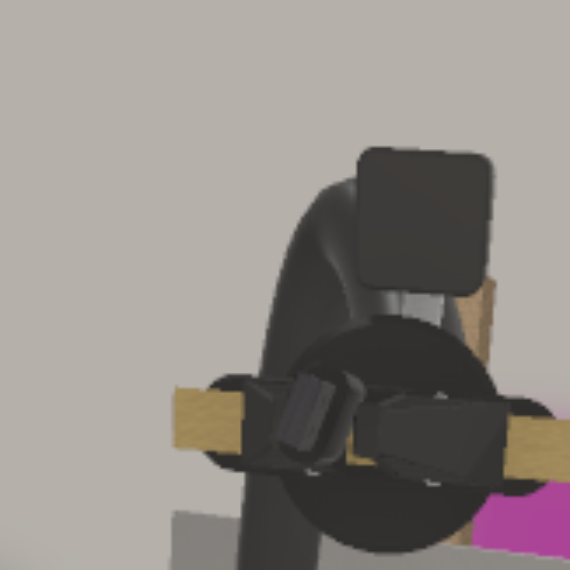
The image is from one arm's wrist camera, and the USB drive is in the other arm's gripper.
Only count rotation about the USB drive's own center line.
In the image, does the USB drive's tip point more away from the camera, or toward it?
toward
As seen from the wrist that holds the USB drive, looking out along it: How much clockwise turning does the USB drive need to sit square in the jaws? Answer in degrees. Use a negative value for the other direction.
18.2
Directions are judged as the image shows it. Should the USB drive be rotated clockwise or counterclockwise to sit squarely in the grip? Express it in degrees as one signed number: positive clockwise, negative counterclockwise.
-18.2
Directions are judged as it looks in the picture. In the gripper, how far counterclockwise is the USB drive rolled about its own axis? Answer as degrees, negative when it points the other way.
-18.2
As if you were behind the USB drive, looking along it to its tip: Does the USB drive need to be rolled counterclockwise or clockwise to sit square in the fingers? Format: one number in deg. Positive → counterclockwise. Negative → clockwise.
-18.2
